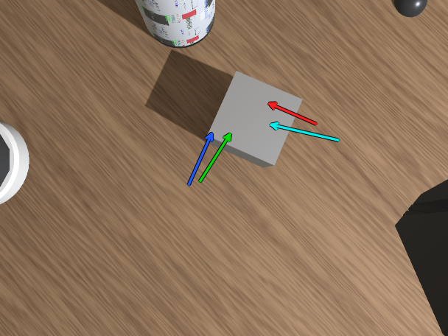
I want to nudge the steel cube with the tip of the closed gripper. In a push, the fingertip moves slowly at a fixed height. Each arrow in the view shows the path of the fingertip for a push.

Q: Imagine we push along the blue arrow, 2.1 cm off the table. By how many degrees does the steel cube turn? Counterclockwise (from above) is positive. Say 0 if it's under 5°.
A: -28
